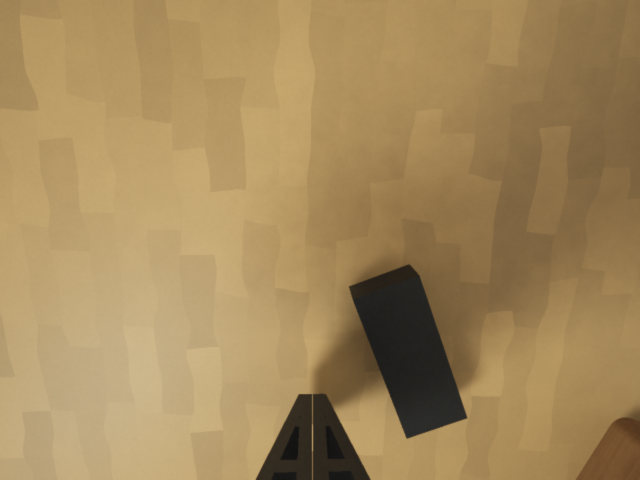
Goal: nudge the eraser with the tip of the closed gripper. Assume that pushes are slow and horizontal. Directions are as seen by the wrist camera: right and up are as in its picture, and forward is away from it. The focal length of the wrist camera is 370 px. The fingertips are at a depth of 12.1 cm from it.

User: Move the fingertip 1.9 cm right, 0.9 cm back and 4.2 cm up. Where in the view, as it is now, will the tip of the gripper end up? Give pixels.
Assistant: (373, 288)

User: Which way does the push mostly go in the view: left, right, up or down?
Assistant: up

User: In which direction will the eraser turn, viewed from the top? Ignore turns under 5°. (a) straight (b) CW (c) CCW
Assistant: b

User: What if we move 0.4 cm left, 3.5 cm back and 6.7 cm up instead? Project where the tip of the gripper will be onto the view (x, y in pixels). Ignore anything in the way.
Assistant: (290, 194)
